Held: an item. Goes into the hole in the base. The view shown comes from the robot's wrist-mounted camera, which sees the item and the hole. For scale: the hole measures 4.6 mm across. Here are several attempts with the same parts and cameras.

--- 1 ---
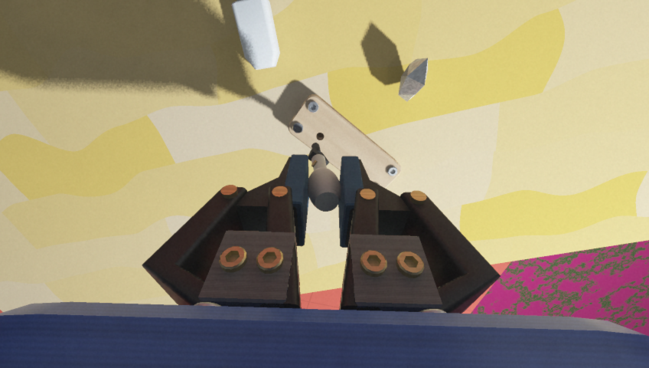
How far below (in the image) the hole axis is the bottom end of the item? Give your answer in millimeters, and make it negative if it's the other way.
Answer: 2.4
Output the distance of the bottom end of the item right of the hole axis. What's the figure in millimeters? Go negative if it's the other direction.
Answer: -2.2

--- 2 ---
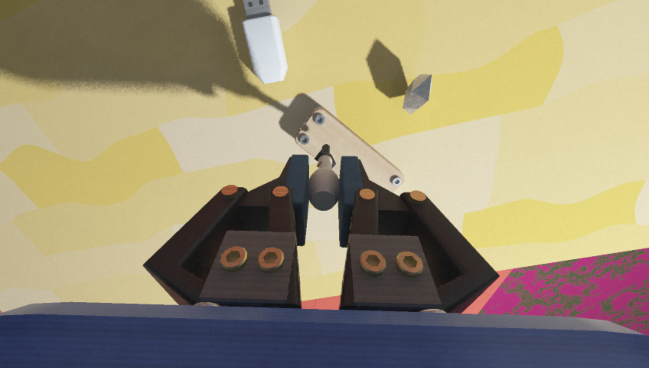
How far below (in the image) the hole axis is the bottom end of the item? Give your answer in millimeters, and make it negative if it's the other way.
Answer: -3.2
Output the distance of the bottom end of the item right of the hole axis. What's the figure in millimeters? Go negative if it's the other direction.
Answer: -0.2

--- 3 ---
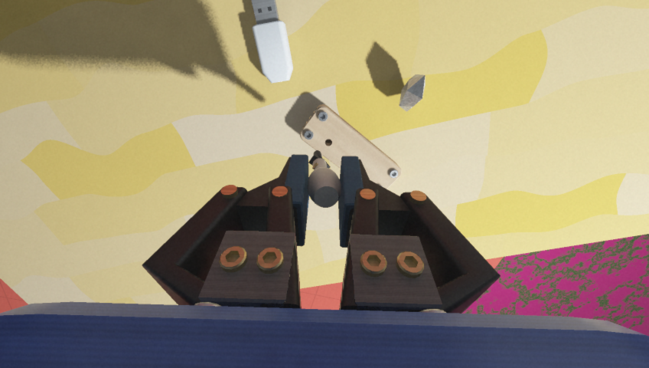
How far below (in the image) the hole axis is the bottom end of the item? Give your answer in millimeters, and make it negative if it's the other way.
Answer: 0.0
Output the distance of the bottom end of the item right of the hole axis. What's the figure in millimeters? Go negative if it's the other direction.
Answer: -6.3

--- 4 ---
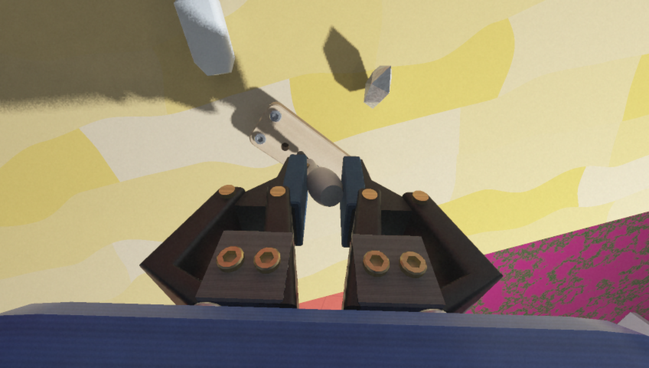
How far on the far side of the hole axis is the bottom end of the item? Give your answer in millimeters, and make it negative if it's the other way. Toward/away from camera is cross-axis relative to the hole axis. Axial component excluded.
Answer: 3.0
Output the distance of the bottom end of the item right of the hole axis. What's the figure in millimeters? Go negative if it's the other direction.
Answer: 8.1
